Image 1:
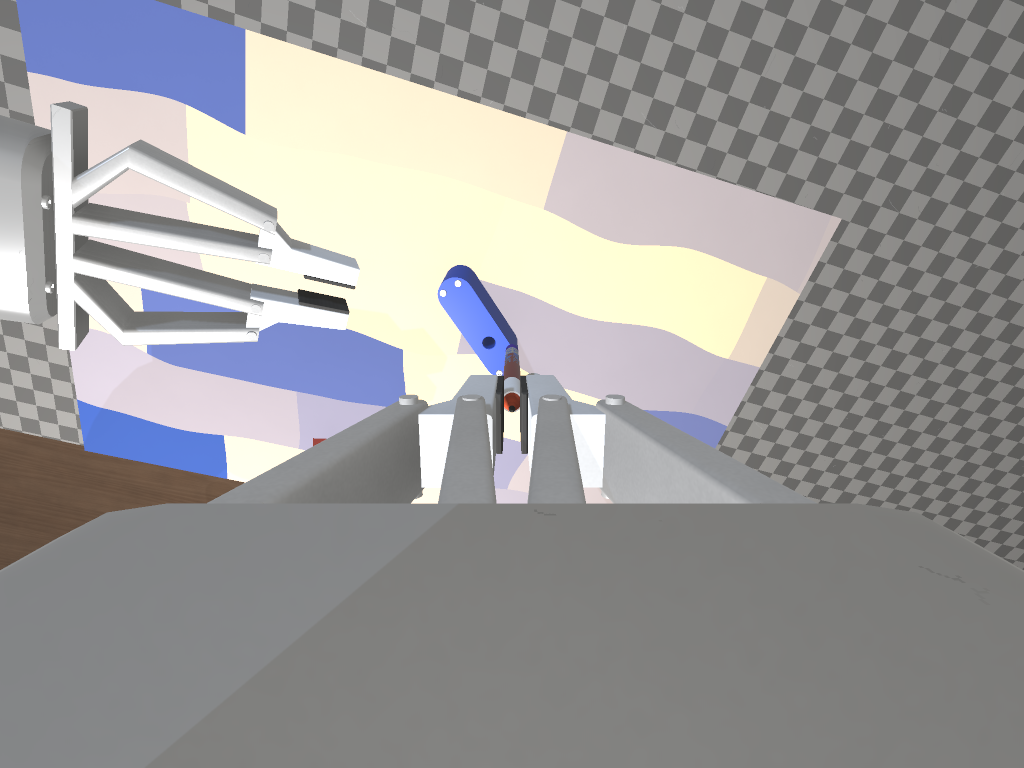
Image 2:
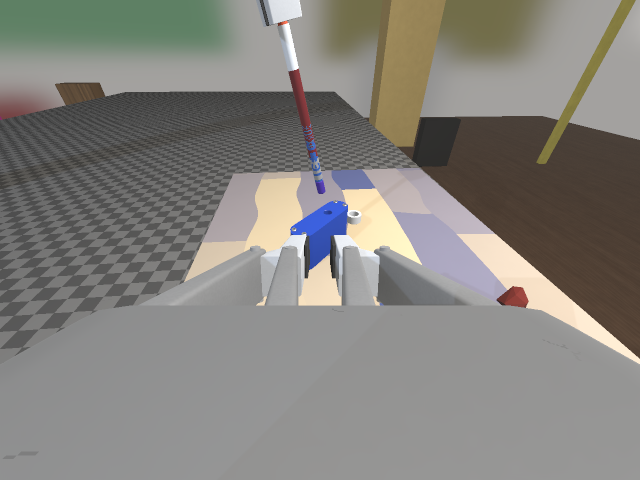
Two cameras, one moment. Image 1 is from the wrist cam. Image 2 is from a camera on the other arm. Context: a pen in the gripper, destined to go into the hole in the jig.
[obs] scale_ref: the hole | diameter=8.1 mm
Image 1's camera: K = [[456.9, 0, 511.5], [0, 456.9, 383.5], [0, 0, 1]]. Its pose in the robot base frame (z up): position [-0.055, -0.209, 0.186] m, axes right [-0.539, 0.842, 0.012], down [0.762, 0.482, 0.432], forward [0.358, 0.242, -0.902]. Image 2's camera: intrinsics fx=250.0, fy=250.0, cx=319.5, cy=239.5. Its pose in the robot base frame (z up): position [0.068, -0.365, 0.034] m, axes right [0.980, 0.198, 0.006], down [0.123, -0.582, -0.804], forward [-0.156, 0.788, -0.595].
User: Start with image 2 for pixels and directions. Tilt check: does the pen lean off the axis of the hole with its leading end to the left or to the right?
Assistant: Right
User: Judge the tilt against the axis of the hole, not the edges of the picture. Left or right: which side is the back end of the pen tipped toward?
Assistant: Left
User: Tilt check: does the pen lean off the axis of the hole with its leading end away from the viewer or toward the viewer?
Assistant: Away
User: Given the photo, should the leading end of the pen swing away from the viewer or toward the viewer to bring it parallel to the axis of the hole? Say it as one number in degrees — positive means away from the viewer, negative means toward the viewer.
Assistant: -6
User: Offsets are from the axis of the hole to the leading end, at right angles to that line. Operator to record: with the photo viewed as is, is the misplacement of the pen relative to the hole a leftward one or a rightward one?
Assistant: Leftward
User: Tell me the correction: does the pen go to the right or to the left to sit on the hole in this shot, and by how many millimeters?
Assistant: To the right, 5.8 millimeters
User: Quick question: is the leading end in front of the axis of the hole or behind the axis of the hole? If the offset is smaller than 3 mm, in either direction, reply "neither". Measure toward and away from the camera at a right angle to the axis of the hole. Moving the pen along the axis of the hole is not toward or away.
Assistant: Behind
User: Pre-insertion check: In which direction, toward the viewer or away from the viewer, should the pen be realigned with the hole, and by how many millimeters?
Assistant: Toward the viewer, 13.1 mm
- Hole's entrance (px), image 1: (489, 342)
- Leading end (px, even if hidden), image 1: (512, 350)
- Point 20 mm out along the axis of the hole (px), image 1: (487, 354)
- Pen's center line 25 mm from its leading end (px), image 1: (512, 356)
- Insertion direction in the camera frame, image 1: [-0.01, -0.43, 0.90]
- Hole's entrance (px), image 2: (327, 212)
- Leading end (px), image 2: (321, 192)
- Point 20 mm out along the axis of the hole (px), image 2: (328, 192)
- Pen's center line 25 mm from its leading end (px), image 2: (316, 168)
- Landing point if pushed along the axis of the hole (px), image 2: (321, 205)
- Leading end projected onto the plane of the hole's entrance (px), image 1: (511, 342)
